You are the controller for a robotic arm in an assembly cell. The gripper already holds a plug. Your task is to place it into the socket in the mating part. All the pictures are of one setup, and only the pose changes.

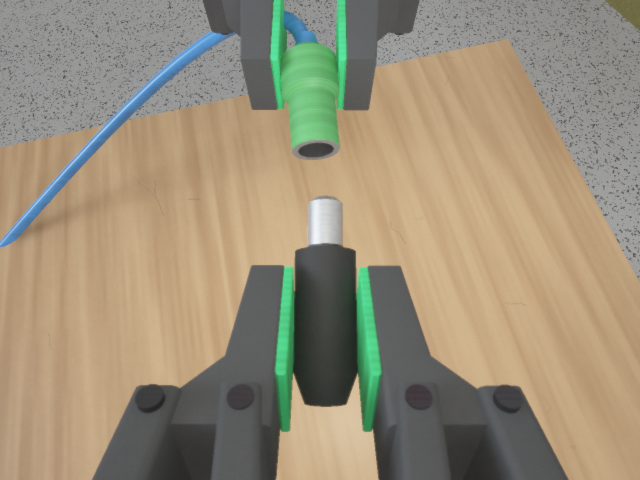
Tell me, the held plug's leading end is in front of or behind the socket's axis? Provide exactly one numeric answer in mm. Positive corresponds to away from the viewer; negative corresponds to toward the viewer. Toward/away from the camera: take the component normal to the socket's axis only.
-2.2
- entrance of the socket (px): x=315, y=150
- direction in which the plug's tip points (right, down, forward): [0.00, -0.98, 0.22]
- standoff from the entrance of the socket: 14.9 mm

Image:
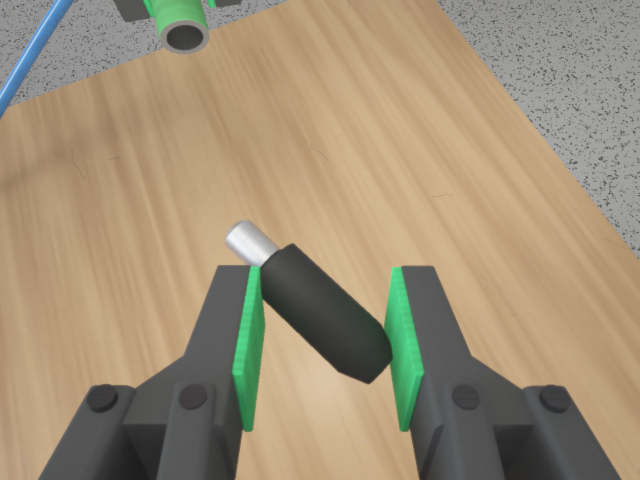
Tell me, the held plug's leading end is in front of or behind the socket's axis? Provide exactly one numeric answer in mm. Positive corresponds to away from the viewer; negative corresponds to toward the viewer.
5.8
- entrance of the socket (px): x=185, y=38
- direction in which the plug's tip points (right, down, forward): [-0.73, -0.66, 0.16]
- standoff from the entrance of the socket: 54.1 mm

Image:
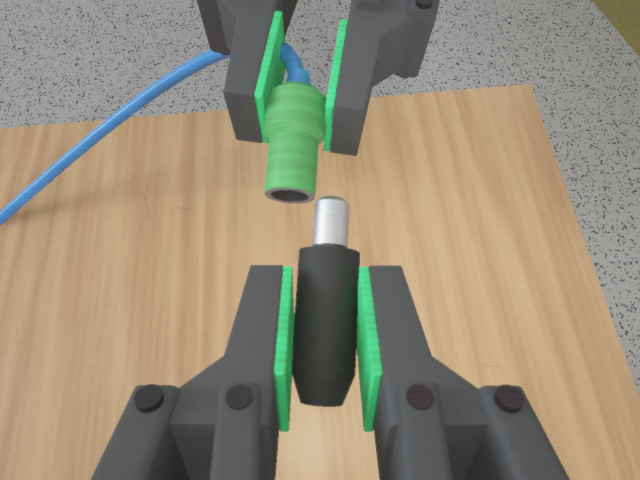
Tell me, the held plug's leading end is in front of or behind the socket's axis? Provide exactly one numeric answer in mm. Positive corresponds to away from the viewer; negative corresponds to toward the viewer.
0.2
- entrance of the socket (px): x=289, y=195
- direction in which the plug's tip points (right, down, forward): [0.06, -0.98, 0.21]
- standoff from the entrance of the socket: 0.1 mm
